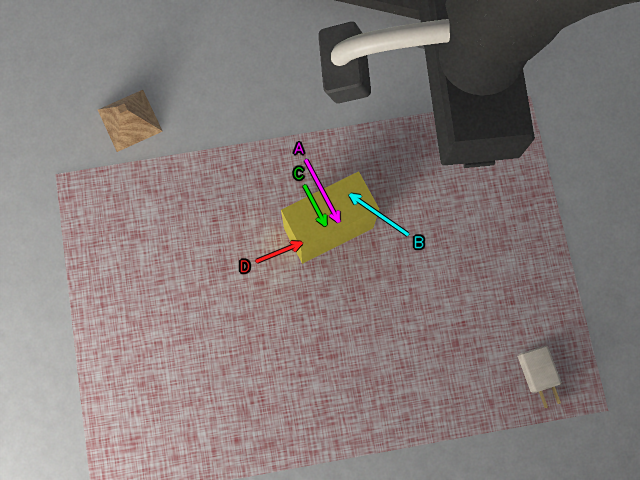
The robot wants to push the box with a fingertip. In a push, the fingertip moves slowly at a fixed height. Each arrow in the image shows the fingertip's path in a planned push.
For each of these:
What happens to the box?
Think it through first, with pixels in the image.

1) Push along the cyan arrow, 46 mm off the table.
Center of mass: [329, 219]
Path: [407, 234] to [351, 195]
Looking along the push, its line passes 29 mm right of the center of mass.
Pushing on the right turns it counterclockwise.
Answer: It slides, and turns counterclockwise by about 25° (seen from above).
